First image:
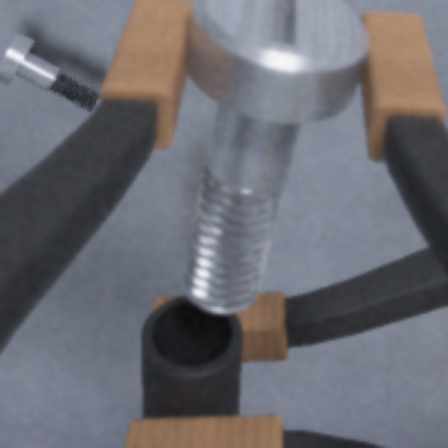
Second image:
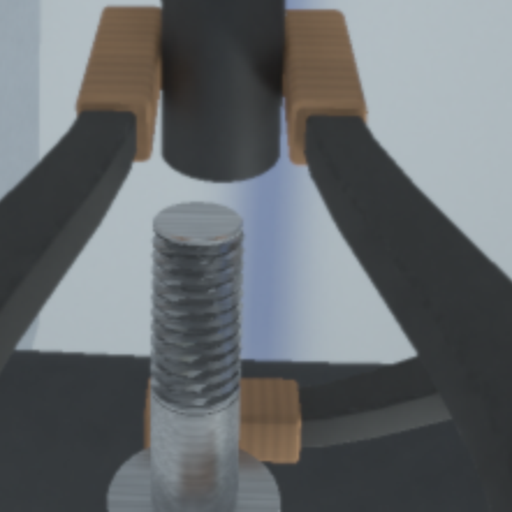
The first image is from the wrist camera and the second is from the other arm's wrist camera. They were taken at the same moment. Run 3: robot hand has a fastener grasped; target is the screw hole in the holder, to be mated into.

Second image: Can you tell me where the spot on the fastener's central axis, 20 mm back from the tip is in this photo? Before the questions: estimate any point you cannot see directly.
(196, 366)
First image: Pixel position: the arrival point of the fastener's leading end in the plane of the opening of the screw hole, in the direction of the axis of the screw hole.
(218, 320)
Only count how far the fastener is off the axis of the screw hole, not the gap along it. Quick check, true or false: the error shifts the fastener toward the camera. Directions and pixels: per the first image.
False
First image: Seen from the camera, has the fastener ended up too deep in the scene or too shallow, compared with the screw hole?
Too deep
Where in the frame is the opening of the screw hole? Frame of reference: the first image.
(192, 332)
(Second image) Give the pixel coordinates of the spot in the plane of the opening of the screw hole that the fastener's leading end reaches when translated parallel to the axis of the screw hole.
(198, 167)
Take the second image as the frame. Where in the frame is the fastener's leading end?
(198, 219)
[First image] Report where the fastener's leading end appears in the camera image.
(219, 284)
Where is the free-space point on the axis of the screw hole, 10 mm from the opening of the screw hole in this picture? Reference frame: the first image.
(192, 282)
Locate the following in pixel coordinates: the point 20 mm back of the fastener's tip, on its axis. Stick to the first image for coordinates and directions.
(244, 179)
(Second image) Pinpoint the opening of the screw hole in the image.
(220, 153)
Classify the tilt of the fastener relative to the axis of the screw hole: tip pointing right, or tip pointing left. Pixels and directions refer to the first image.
left
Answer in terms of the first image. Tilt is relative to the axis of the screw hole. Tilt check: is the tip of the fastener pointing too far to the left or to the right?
left
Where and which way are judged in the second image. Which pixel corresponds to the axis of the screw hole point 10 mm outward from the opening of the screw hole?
(219, 221)
